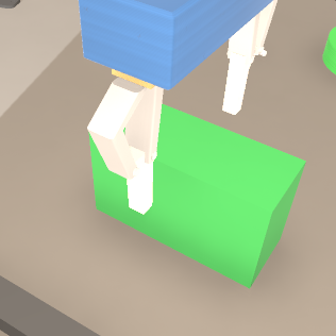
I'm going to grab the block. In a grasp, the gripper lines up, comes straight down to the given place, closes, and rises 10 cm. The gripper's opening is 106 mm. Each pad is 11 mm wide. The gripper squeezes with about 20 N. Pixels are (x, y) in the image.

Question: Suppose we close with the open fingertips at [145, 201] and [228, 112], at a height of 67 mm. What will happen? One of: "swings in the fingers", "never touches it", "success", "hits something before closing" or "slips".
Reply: success
